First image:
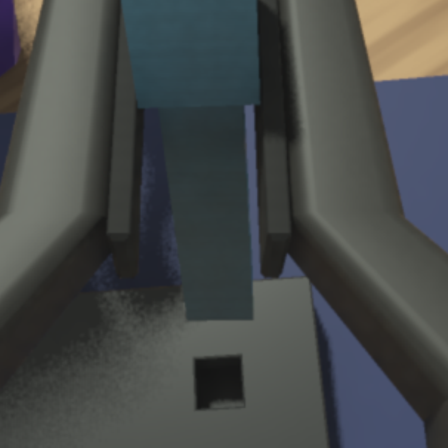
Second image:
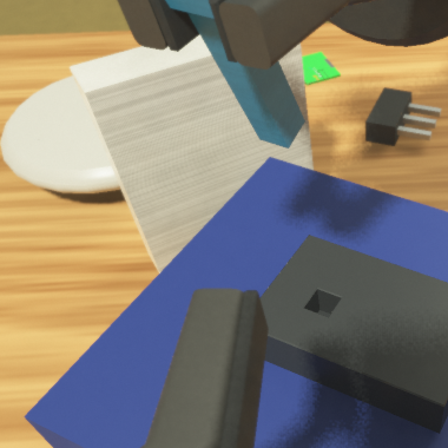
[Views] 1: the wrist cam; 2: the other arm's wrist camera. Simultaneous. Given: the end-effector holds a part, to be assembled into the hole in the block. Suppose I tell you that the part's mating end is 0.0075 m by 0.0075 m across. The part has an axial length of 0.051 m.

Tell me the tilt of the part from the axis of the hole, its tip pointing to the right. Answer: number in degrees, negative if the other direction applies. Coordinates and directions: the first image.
-2

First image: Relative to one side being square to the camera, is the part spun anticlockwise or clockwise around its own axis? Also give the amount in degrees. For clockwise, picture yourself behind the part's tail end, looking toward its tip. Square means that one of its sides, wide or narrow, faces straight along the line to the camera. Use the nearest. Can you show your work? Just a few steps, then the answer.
Across its tip, its midline runs from (192, 294) to (248, 293)
Square to the camera, that would run from (192, 296) to (248, 291)
So it's rolled about 5° clockwise
Answer: clockwise, 5°

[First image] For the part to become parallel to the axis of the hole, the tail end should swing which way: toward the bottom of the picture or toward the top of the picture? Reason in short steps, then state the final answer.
Tip at (220, 293)
30 mm back along its center line: (204, 109)
If it were straight, that would be at (192, 206)
The difference has a component of 103.3 px toward the top of the picture
At about 10.4 px/mm, that's 103.3 / 10.4 = 9.9 mm
Its tail end leans asin(9.9 / 30) = 19° that way, so its tip points toward the bottom of the picture
Answer: down

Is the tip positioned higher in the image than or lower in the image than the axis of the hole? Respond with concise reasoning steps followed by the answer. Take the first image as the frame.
Tip at (220, 293), hole at (218, 382)
Gap along the axis ≈ 55.9 mm
Pushed straight in, it lands at (247, 377)
Its miss has a component of 4.5 px toward the top of the picture
Scale that way ≈ 6.36 px/mm
Offset = 4.5 / 6.36 = 0.7 mm
Answer: higher

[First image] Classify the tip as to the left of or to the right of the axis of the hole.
right
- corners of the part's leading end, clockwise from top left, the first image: (193, 270), (248, 269), (249, 318), (191, 319)
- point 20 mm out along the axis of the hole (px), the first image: (207, 359)
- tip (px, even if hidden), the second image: (283, 132)
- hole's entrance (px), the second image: (322, 302)
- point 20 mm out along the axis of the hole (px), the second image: (317, 253)
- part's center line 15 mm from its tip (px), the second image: (258, 82)
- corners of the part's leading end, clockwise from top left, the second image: (278, 116), (302, 124), (288, 147), (263, 139)
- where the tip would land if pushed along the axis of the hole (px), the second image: (306, 297)

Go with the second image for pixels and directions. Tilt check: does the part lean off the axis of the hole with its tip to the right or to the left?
right

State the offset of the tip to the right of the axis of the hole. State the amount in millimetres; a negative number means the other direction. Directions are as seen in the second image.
-4.3

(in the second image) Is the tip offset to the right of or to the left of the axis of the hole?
left
